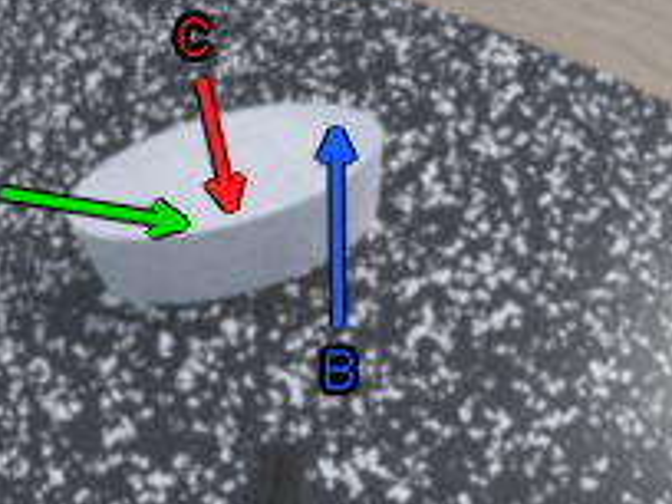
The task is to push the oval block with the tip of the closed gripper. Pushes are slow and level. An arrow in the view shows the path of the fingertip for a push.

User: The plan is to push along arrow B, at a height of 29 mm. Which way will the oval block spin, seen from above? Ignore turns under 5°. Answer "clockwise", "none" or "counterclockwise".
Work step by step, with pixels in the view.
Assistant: The push goes from [338, 324] to [335, 132].
In the view, it goes mostly up.
The center of mass is at [232, 205]. Projected to the push's height, it's at [229, 192].
The push's line passes right of the center of mass.
Pushing up, right of the center of mass, turns it counterclockwise.
Answer: counterclockwise
